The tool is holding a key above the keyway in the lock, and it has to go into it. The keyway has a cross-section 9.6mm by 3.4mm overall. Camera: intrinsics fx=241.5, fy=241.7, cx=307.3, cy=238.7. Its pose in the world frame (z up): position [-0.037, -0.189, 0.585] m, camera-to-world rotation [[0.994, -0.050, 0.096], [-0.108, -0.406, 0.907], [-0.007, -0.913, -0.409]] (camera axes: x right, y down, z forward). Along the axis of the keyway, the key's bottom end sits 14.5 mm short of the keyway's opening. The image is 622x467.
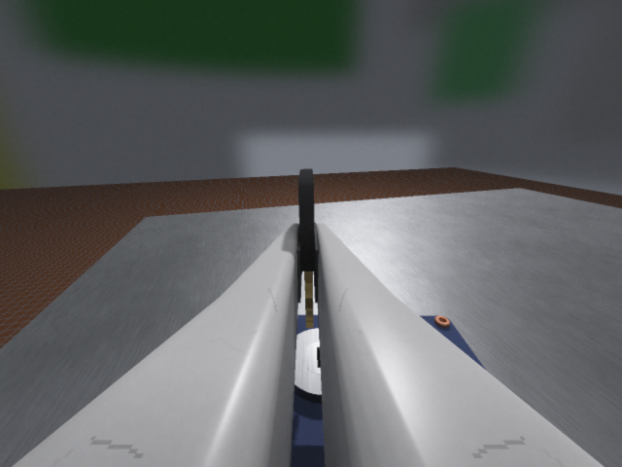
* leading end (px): (309, 325)
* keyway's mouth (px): (321, 356)
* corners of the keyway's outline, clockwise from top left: (316, 346), (325, 346), (326, 367), (317, 367)
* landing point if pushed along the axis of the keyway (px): (309, 352)

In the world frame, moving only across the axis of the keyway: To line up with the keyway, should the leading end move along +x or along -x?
+x

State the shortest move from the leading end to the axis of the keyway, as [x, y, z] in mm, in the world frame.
[4.3, -2.5, 0.0]

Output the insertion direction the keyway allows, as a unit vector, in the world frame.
[0.00, 0.00, -1.00]

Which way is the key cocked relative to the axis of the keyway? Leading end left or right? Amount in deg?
0.8 degrees right

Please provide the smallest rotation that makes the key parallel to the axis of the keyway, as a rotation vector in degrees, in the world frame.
[-1, 1, 0]

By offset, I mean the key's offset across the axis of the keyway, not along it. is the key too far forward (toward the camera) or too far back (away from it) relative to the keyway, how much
too far back, 1.8 mm

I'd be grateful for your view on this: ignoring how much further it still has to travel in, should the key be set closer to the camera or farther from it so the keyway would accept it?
closer

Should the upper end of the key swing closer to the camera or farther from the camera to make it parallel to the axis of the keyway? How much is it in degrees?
0.8 degrees farther

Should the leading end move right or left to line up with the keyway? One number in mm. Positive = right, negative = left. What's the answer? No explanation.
4.6

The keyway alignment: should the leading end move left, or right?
right
